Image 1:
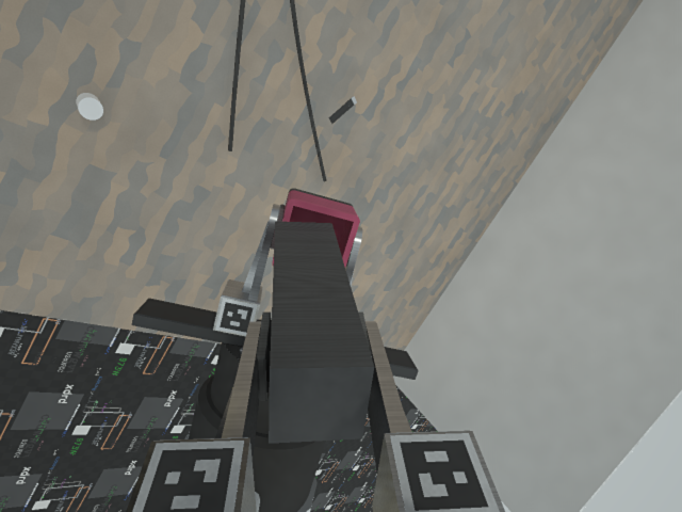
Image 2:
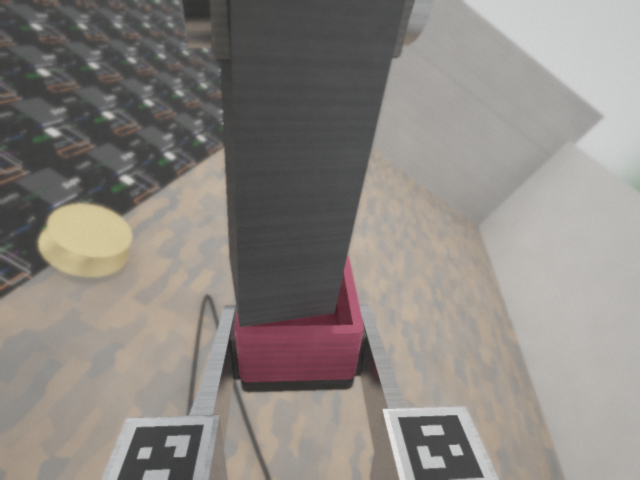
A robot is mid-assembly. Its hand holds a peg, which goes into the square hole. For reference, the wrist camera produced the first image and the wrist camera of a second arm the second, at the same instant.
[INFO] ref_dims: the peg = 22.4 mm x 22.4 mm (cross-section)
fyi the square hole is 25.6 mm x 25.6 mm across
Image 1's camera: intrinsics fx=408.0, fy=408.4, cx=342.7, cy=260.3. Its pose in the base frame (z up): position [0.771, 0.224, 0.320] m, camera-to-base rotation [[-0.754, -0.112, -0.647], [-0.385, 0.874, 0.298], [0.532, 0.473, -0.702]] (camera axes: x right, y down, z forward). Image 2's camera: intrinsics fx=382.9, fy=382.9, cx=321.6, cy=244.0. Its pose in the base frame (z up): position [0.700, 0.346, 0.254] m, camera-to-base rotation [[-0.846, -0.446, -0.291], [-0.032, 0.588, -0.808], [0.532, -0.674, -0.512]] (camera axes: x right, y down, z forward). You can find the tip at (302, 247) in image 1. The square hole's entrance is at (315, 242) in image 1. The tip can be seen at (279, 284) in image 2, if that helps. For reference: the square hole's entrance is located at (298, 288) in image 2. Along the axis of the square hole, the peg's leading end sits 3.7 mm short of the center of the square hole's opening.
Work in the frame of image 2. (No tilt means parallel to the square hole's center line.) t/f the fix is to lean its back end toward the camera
false

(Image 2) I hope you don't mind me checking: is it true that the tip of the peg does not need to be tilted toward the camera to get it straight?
No

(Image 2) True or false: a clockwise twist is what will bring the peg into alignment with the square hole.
True

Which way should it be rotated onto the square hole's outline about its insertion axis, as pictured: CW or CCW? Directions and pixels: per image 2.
CW

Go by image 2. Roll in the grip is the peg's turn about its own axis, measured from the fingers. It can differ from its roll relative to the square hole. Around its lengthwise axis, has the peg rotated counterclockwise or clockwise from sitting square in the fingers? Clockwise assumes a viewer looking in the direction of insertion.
Clockwise

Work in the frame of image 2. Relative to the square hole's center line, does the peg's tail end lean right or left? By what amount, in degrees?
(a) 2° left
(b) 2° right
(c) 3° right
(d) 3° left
c

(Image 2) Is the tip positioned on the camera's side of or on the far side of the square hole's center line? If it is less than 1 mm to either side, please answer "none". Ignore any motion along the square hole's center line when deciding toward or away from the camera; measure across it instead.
Camera's side

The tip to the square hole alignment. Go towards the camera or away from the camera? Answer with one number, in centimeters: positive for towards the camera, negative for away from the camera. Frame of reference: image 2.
-0.24

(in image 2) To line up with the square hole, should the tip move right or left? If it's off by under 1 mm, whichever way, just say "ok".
Right

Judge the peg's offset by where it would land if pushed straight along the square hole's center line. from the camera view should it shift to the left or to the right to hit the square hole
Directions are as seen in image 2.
to the right
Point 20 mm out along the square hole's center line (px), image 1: (317, 259)
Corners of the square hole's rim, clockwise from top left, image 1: (293, 205), (353, 221), (336, 276), (278, 263)
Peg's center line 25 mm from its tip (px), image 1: (305, 277)
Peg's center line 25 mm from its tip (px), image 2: (285, 203)
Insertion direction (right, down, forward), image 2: [-0.06, 0.81, 0.59]
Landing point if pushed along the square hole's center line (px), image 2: (279, 295)
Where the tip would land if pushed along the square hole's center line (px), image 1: (302, 244)
